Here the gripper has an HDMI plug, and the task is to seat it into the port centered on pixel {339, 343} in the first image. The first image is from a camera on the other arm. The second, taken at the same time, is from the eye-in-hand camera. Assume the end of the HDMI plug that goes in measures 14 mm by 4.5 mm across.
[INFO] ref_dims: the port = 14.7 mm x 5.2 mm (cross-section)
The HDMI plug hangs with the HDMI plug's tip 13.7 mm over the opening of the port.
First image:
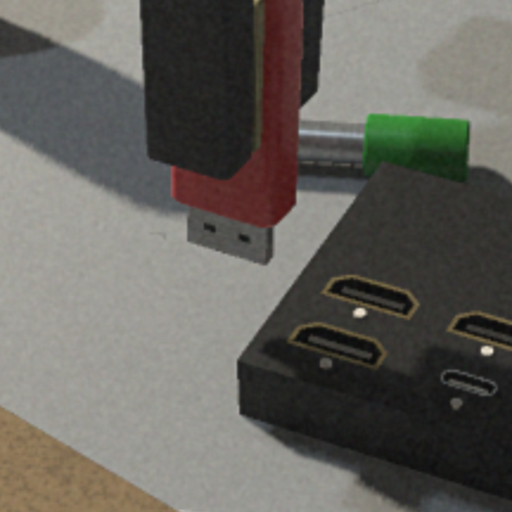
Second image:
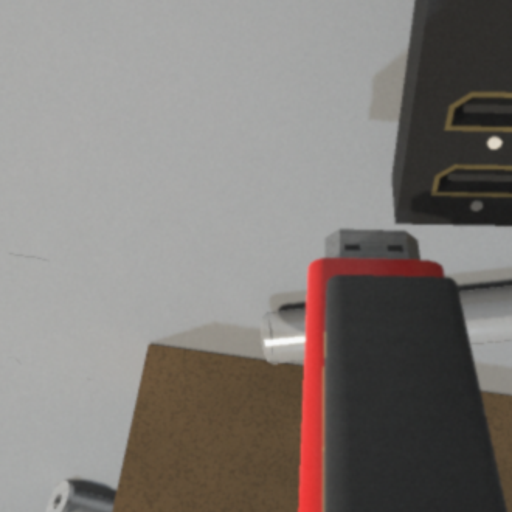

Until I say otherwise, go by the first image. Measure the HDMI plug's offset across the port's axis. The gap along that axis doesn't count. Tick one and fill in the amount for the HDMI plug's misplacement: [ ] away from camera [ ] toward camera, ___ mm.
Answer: Away from camera, 9 mm
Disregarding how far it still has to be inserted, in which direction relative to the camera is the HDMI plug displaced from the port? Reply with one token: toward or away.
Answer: away
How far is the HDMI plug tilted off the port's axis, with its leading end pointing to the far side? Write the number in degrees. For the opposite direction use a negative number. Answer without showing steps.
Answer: -5
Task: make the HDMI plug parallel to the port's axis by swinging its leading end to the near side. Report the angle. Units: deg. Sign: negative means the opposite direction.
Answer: -5
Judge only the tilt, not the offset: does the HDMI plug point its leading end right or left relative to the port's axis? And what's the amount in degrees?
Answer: Left, 3 degrees
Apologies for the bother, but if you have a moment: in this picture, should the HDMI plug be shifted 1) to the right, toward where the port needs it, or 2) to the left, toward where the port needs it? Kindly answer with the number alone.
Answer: 1
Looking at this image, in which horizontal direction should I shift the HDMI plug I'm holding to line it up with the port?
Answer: To the right.
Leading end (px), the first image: (233, 248)
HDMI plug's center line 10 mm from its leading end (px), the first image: (233, 196)
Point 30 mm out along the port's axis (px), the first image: (339, 200)
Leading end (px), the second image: (371, 240)
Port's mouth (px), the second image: (483, 181)
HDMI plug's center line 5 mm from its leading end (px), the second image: (372, 262)
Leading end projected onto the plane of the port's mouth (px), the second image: (368, 178)
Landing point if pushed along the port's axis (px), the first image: (235, 311)
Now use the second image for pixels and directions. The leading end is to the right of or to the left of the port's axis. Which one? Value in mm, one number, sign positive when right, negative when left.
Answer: -18
